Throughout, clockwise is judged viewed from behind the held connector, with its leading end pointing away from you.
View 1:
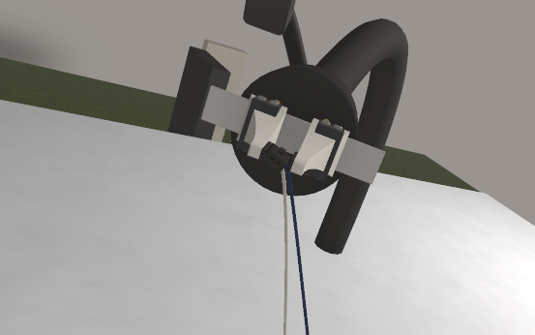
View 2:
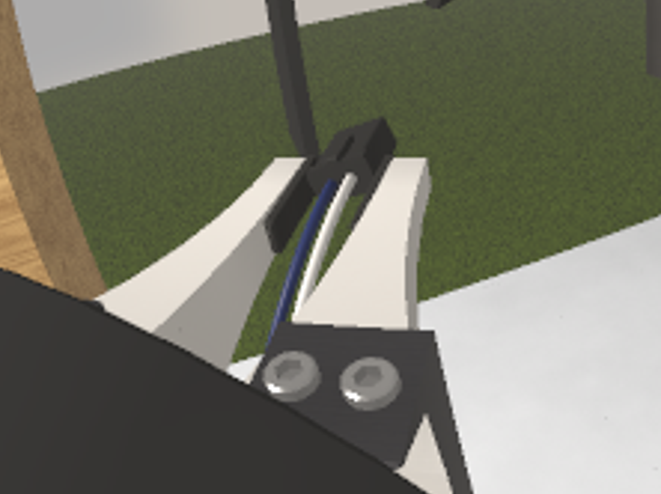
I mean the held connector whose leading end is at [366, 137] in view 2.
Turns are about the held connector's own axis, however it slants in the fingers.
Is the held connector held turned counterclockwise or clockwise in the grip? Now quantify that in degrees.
counterclockwise, 18 deg
